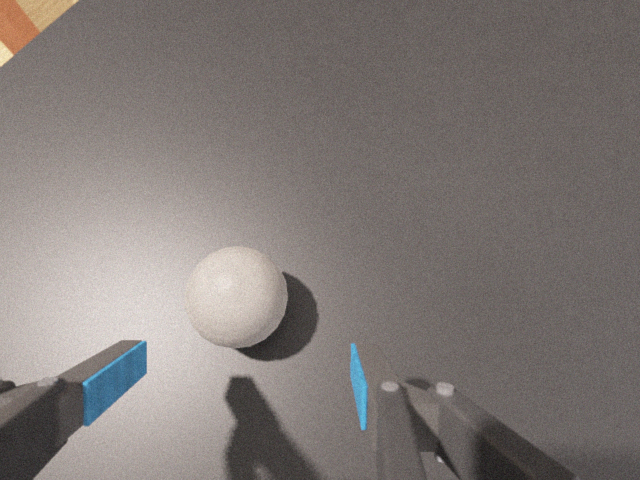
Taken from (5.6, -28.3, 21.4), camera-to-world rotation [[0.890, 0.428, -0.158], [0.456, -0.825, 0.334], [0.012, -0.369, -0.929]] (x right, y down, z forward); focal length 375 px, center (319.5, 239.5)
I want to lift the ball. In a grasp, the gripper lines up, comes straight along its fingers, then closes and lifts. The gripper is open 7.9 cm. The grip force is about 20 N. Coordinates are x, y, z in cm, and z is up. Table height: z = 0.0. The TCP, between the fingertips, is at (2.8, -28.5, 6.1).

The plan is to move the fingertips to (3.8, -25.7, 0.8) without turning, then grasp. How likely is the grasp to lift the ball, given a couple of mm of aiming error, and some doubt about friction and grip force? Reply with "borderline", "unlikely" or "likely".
unlikely
